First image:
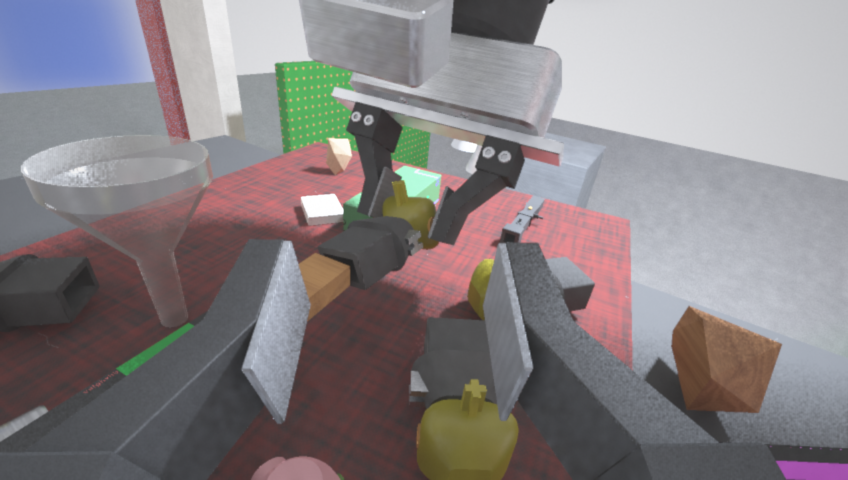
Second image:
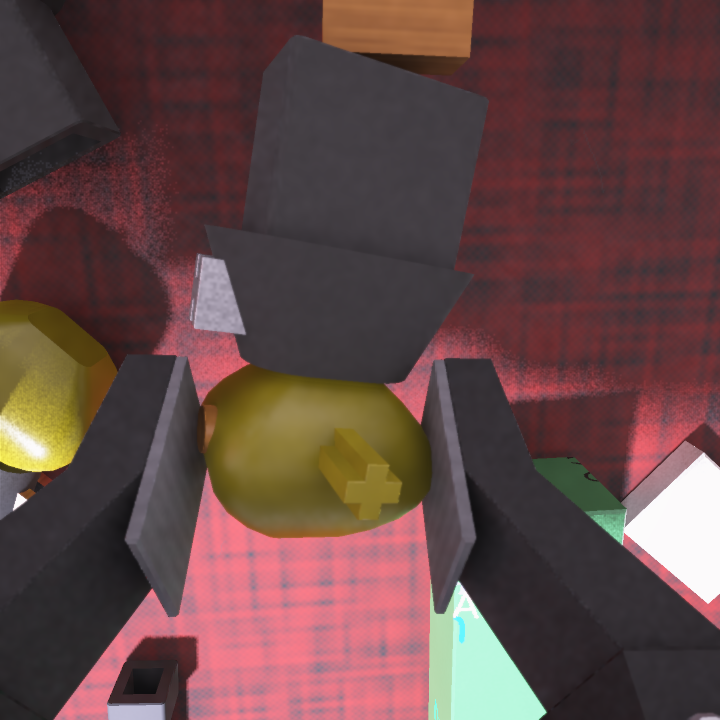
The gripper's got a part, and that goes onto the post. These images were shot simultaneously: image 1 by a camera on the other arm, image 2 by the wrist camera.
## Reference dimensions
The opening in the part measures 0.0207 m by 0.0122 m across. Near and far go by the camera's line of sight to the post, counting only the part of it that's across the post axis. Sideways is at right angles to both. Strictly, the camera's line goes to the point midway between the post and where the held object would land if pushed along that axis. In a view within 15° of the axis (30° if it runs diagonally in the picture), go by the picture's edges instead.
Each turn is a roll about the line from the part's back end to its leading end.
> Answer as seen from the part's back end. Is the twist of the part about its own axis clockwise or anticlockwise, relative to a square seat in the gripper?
Clockwise
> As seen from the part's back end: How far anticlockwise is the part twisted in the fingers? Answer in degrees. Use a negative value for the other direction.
-18
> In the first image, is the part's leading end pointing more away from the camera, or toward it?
Toward
